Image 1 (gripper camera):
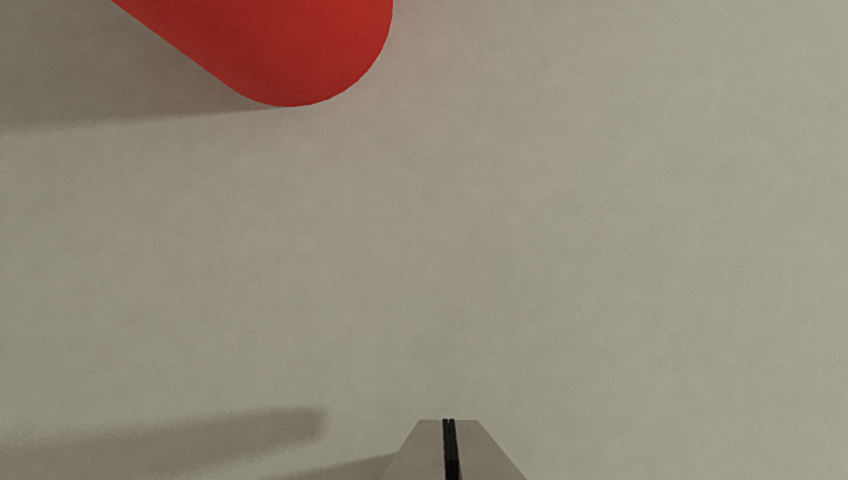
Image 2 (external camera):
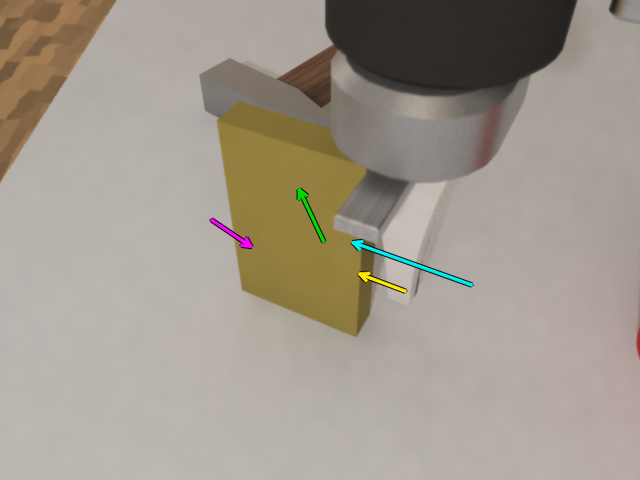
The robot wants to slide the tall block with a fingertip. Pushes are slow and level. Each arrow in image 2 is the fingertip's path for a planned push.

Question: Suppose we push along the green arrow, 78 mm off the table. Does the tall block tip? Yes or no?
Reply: Yes

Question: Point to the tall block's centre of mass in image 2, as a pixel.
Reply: [301, 228]
